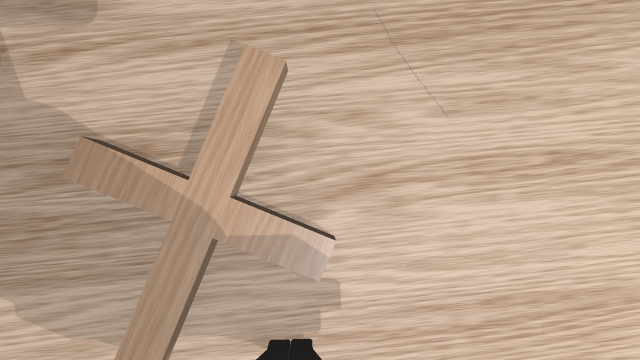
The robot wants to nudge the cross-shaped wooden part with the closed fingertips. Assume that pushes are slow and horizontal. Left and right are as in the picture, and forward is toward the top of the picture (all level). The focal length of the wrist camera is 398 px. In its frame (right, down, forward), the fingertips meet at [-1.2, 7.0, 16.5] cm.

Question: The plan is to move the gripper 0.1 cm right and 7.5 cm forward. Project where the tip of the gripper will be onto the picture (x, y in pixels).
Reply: [293, 169]

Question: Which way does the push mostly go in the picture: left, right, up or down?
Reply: up

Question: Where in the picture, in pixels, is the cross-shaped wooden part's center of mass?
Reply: [205, 207]

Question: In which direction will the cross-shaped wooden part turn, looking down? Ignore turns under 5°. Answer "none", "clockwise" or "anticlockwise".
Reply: anticlockwise
